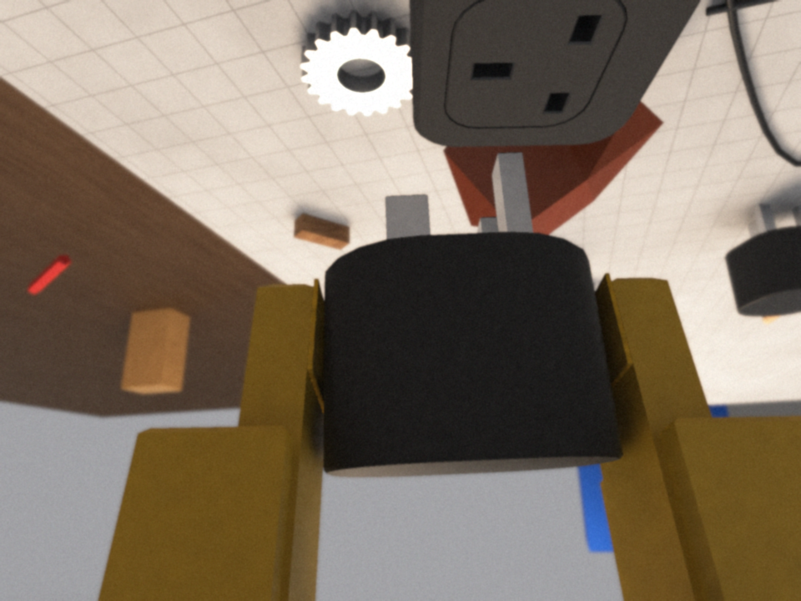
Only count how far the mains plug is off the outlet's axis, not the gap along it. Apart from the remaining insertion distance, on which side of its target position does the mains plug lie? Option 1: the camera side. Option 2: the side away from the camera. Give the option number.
1
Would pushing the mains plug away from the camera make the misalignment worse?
No
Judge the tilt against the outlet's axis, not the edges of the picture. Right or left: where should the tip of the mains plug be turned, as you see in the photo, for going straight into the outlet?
right
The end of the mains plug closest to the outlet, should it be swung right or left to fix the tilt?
It should be swung right.
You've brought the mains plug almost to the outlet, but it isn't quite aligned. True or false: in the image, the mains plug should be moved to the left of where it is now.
False
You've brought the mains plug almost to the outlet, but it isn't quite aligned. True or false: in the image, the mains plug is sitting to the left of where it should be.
True
